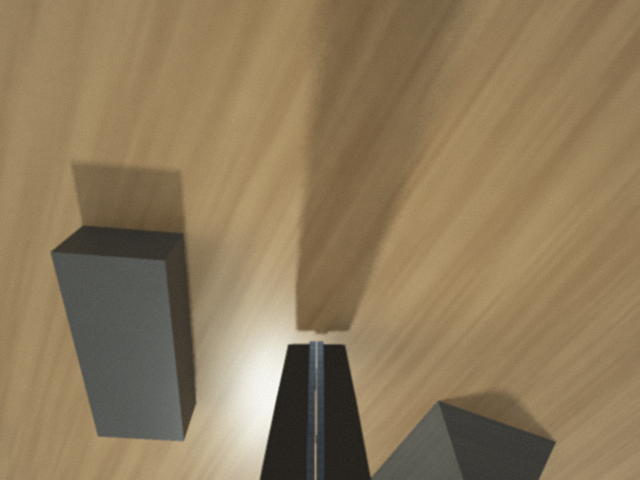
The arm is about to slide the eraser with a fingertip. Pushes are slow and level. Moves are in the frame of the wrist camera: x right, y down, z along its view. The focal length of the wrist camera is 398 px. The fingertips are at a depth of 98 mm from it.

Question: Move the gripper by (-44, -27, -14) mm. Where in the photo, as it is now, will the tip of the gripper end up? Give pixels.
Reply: (107, 249)

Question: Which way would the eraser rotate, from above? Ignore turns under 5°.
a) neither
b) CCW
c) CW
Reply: b
